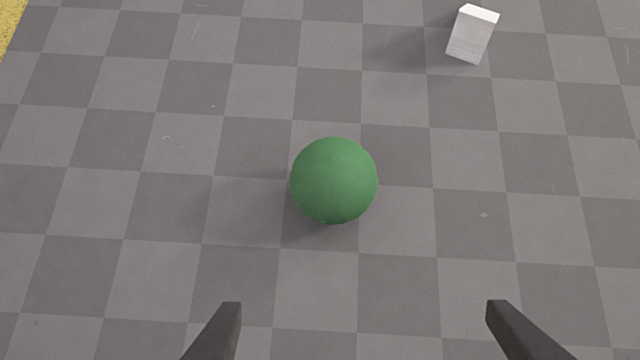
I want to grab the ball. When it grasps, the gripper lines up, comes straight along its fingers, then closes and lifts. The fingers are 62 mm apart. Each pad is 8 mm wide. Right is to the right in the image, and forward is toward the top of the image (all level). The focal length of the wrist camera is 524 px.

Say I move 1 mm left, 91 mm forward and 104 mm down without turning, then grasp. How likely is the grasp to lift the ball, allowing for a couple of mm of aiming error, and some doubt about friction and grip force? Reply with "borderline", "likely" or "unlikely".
likely
